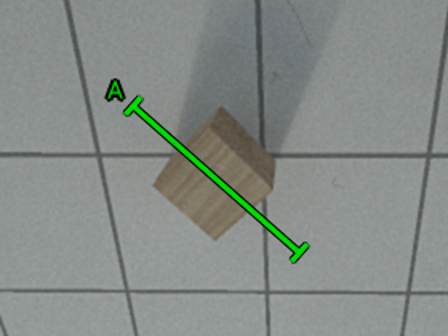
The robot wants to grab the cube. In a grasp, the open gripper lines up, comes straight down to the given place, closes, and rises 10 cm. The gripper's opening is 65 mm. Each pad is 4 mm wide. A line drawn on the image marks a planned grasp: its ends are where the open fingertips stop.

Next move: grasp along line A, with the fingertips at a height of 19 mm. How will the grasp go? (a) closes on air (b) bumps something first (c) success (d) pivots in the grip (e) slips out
c
